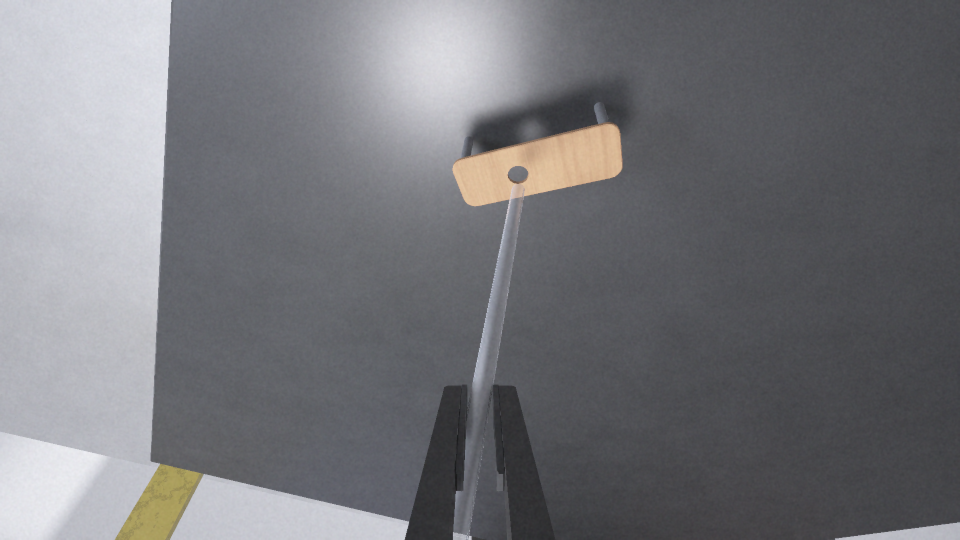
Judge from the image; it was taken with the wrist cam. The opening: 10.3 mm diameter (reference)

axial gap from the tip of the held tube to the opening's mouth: 19.1 mm
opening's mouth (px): (518, 175)
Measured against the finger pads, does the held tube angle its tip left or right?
right
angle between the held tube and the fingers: 29.7 deg
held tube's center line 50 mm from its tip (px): (504, 265)
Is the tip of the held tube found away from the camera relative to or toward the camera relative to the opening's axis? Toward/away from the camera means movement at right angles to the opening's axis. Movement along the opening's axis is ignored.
toward
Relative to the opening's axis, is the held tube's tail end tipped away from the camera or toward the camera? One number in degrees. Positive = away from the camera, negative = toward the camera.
-0.6
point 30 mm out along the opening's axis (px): (517, 212)
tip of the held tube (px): (518, 189)
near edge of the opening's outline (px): (518, 165)
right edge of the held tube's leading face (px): (524, 189)
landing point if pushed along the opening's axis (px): (518, 166)
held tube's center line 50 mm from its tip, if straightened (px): (516, 267)
